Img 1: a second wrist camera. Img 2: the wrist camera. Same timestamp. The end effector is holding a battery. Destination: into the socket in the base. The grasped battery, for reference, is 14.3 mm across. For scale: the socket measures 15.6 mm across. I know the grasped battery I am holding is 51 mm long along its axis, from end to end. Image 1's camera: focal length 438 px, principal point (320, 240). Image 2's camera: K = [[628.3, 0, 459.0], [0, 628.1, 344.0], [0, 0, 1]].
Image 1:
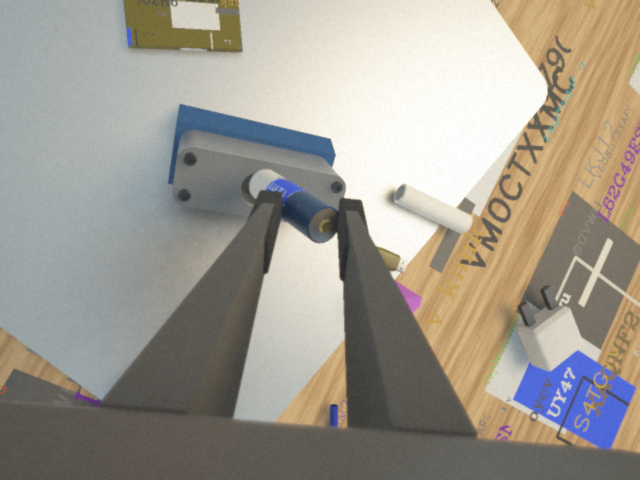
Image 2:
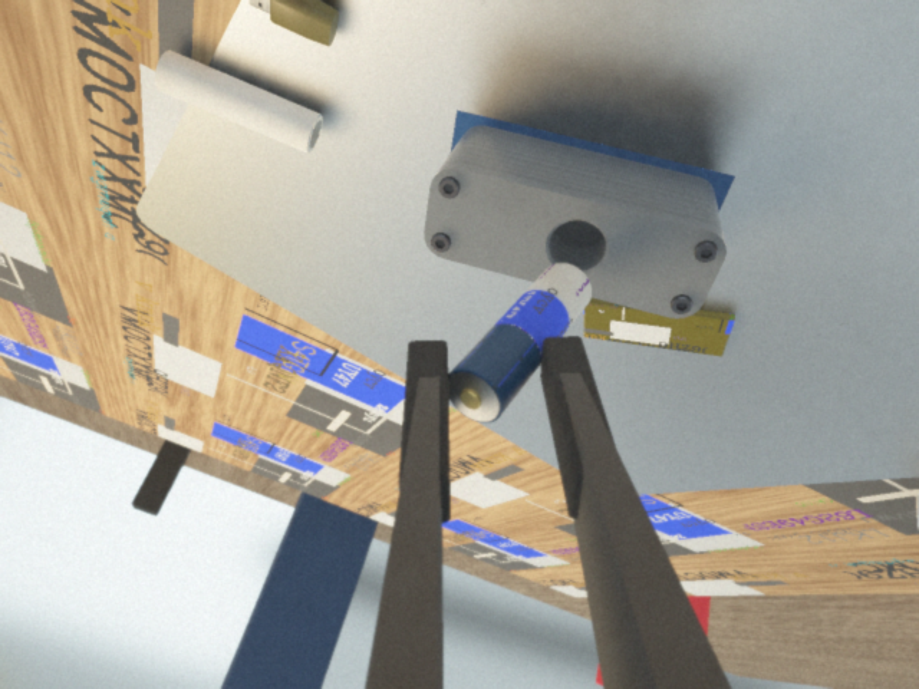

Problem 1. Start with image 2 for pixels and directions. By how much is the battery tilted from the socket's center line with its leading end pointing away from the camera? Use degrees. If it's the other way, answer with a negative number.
-2
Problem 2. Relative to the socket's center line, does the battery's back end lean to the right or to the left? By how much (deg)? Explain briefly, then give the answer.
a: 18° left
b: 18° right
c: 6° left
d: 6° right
Leading end at (566, 286)
50 mm back along its center line: (472, 397)
If it were straight, that would be at (542, 412)
The difference has a component of 72.7 px to the left
At about 4.82 px/mm, that's 72.7 / 4.82 = 15.1 mm
Its back end leans asin(15.1 / 50) = 18° that way, so its leading end points to the right
So: a
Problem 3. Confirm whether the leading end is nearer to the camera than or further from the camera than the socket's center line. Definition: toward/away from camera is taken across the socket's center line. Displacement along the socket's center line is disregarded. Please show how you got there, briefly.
Image 2: leading end at (566, 286), socket at (576, 247)
Image 1: leading end at (263, 184), socket at (257, 189)
Let g be the gap along the axis, d the offset away from image 2's camera, and s the offset to the right in image 2
s ≈ -0.7 mm
In image 2 it looks 10.4 mm out along the axis: 0.47 g + 0.88 d = 10.4
In image 1 it looks -1.2 mm out along the axis: 0.34 g - 0.85 d - 0.4 s = -1.2
Solving: g = 10.8 mm, d = 6.1 mm
So: Further
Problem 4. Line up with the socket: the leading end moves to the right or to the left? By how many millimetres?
0.7 mm right
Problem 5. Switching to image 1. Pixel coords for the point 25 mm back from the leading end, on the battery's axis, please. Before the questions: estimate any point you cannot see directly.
(290, 203)
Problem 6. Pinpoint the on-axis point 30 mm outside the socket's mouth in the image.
(266, 213)
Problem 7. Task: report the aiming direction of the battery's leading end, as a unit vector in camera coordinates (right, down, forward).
[-0.53, -0.39, 0.76]
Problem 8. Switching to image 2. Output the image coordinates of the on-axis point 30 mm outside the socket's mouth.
(565, 307)
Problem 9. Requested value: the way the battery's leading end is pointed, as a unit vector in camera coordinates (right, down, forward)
[0.52, -0.53, 0.67]
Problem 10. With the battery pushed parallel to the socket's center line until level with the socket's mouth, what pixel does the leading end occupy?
(570, 266)
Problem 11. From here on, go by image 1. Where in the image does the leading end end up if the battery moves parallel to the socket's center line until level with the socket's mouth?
(260, 177)
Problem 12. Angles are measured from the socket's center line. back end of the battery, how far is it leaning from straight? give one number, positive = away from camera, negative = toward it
+6°
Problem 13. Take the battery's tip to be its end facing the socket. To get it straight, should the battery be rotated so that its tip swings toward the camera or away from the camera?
Away from the camera
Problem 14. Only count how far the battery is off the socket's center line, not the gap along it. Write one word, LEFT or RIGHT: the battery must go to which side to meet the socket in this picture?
LEFT
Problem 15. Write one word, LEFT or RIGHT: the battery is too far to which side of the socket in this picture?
RIGHT
